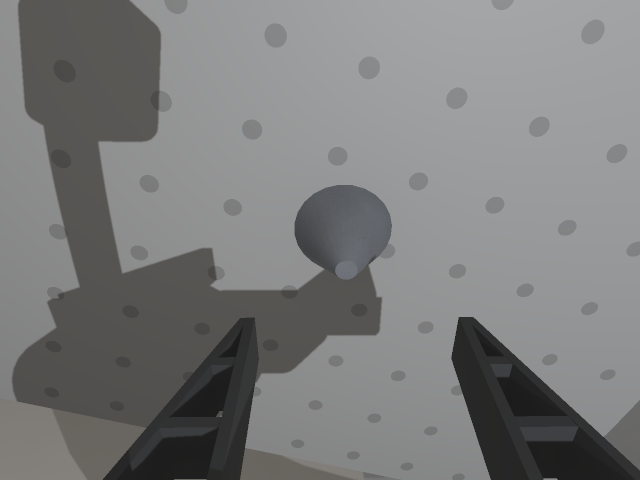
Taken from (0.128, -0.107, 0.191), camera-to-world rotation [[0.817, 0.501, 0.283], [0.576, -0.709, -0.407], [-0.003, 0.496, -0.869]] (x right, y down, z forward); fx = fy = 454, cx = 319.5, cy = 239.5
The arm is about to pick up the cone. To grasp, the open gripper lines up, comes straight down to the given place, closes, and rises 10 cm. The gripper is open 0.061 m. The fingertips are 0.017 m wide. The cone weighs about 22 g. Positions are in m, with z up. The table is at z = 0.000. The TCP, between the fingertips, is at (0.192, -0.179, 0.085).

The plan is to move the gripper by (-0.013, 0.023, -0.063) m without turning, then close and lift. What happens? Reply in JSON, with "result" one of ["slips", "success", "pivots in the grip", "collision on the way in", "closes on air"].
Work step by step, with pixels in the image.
Open fingertips: (279, 180) and (431, 180)
Their height above the table: 0.021 m
Way in: clear.
Between the pads: nothing. They close 0.014 m to the side of it.
Answer: {"result": "closes on air"}

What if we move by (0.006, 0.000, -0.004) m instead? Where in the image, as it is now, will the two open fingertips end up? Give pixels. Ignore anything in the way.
(275, 340) and (466, 339)

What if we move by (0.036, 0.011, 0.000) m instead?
(370, 366) and (560, 366)

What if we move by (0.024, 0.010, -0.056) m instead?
(334, 258) and (479, 257)
